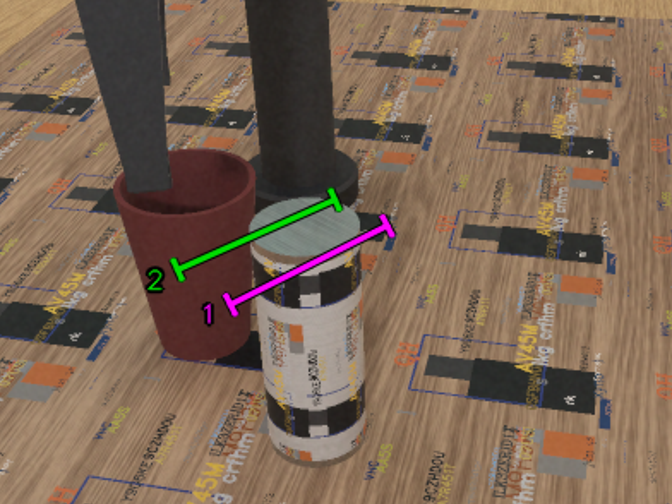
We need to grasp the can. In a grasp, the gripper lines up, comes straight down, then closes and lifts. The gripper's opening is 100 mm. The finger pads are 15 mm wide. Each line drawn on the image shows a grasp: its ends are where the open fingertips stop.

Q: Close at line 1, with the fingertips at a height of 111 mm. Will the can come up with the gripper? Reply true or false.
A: true
